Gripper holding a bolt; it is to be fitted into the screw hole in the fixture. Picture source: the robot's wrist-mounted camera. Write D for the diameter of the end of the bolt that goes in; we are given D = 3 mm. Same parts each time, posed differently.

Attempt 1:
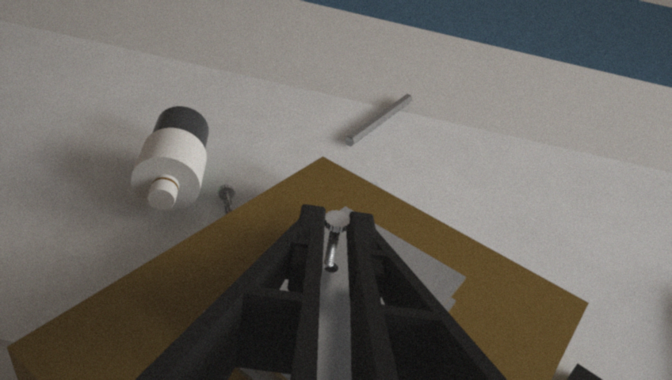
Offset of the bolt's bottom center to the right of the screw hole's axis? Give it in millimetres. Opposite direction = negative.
-1.0
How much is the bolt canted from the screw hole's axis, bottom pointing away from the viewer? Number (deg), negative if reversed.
0.1
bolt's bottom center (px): (328, 263)
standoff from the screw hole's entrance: 1.5 mm

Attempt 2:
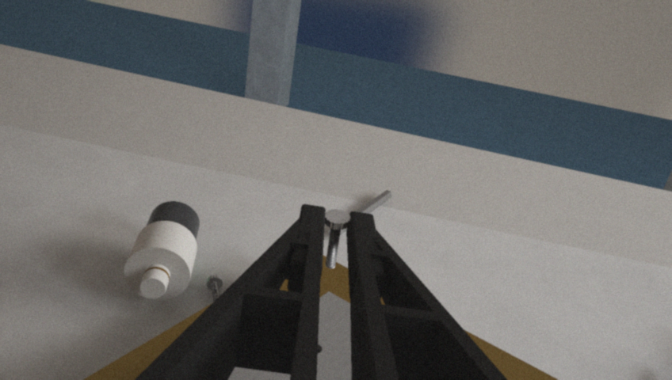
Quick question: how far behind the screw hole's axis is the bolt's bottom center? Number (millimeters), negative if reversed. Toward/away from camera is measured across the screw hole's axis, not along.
3.0
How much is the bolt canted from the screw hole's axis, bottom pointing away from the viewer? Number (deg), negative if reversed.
5.0
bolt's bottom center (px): (330, 265)
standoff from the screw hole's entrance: 29.1 mm

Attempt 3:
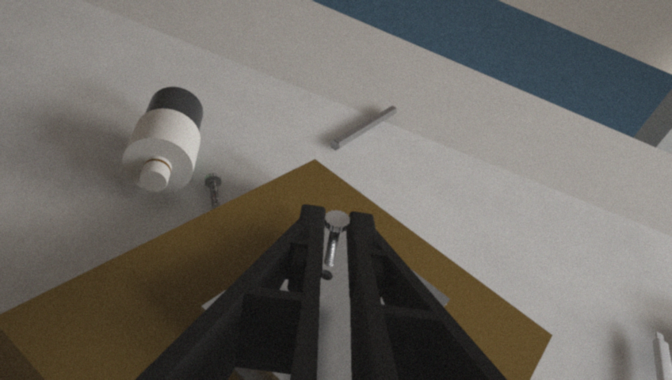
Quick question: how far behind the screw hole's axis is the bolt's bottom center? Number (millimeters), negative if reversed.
-1.0
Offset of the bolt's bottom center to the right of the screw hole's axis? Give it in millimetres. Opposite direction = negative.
-0.7
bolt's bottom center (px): (328, 263)
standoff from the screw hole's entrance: 5.6 mm

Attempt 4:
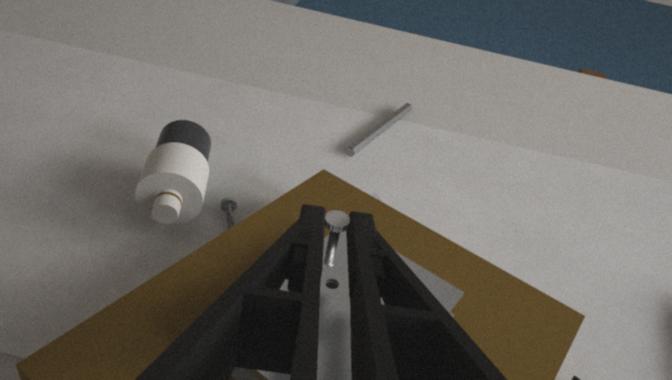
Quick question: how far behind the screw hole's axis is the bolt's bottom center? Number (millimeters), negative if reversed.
0.4
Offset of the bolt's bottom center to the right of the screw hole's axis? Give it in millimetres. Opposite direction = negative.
-2.2
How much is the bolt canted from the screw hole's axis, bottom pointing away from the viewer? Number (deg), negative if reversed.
0.0
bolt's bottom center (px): (328, 263)
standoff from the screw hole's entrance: 7.7 mm

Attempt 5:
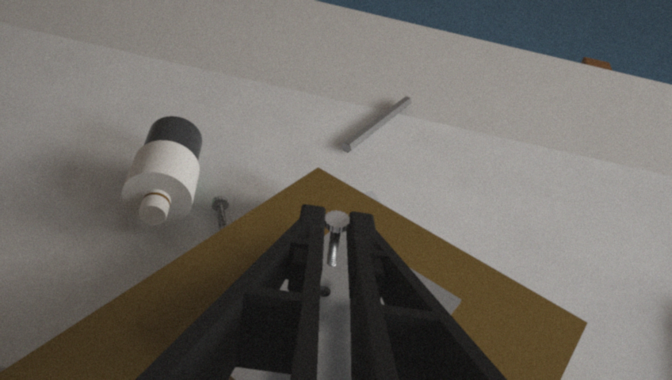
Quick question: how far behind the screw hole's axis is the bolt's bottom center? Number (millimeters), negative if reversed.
7.2
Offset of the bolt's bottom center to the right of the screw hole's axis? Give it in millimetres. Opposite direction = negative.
0.6
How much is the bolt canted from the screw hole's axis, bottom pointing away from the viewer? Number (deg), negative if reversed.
0.0
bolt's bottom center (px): (331, 263)
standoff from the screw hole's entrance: 4.6 mm

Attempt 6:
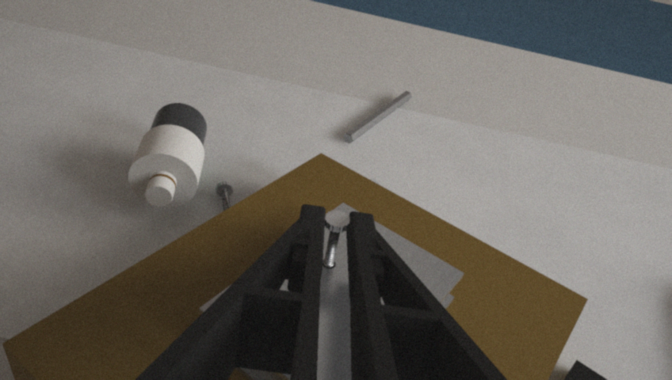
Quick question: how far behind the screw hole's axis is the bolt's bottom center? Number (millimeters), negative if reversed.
0.0
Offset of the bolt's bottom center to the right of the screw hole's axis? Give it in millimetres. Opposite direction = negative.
0.0
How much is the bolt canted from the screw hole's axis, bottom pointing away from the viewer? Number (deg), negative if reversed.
0.0
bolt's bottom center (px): (328, 263)
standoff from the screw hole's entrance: 0.2 mm

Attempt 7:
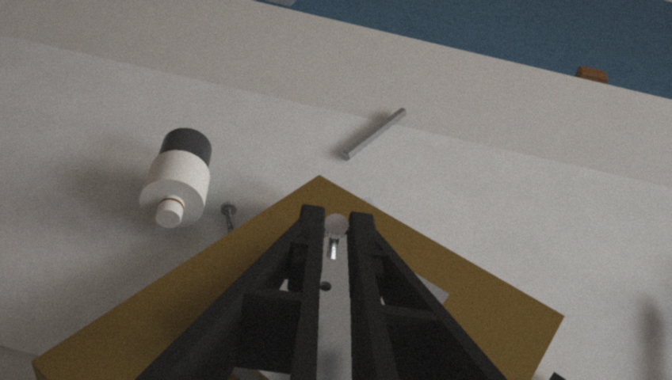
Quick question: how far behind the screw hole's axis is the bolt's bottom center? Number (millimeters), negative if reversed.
-2.7
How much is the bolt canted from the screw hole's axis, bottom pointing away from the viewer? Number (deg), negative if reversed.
15.8
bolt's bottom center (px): (331, 256)
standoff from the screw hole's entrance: 16.3 mm

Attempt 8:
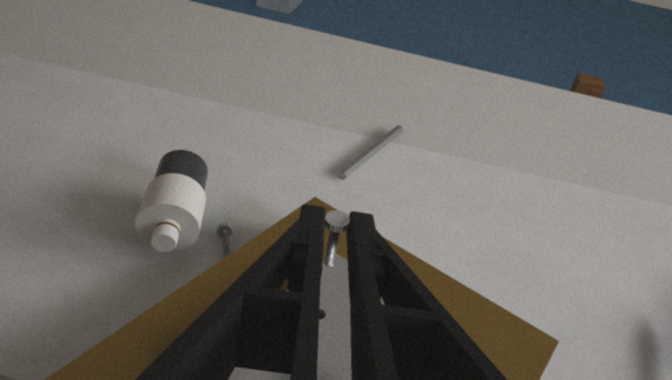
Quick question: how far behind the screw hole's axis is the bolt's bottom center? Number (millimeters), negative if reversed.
-1.6
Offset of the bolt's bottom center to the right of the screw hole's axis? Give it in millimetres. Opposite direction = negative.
-0.2
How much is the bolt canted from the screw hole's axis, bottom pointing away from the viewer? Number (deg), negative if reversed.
-0.1
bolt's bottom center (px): (328, 263)
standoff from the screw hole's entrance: 24.6 mm
